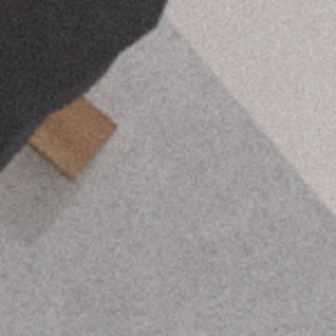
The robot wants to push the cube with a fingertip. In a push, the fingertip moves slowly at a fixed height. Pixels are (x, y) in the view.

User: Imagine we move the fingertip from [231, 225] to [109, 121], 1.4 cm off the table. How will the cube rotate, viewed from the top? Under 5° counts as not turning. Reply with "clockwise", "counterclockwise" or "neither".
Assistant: counterclockwise
